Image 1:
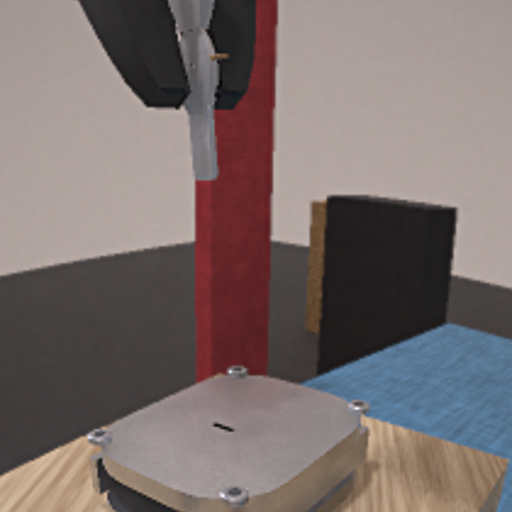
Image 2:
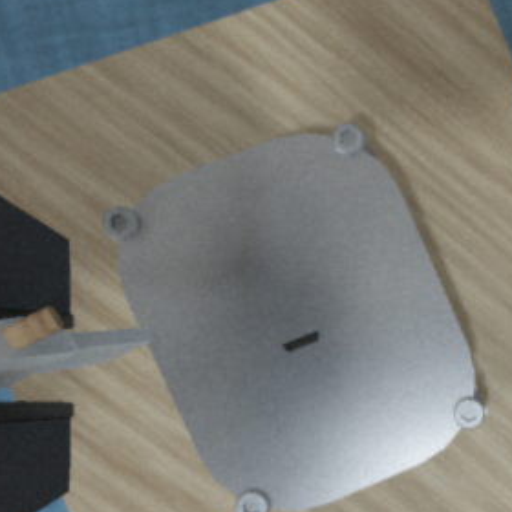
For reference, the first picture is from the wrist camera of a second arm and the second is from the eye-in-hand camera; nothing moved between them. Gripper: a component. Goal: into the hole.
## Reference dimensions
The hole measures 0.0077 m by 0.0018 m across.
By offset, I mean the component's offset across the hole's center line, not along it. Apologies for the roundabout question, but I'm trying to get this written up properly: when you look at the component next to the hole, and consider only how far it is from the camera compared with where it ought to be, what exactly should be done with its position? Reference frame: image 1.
Move it closer to the camera
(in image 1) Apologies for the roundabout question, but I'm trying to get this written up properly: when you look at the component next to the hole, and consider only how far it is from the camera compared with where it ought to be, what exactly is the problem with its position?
It's too far from the camera
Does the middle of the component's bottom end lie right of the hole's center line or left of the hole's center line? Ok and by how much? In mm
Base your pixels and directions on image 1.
4.7 mm left
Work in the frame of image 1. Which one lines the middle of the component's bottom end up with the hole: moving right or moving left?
Right
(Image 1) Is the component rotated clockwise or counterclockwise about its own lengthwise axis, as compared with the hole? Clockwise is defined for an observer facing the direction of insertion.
Counterclockwise
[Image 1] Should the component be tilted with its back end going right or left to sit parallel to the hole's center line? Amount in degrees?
5° right
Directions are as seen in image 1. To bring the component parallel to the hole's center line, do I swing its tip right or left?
Left
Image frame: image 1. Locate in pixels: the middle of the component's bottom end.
(205, 180)
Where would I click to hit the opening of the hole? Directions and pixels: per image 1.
(223, 427)
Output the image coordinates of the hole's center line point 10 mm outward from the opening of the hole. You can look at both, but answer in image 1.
(223, 394)
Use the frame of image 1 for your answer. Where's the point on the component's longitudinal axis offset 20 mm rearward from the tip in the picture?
(199, 103)
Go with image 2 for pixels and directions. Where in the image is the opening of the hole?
(301, 342)
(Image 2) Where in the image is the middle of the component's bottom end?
(130, 346)
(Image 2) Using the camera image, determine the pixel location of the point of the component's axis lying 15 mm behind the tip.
(62, 353)
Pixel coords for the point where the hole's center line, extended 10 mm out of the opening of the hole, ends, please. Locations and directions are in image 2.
(290, 340)
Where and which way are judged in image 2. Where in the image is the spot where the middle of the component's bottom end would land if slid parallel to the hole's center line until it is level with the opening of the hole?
(273, 353)
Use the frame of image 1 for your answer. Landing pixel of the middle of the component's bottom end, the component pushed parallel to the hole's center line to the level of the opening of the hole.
(206, 421)
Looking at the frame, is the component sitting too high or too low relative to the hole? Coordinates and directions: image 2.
Too low
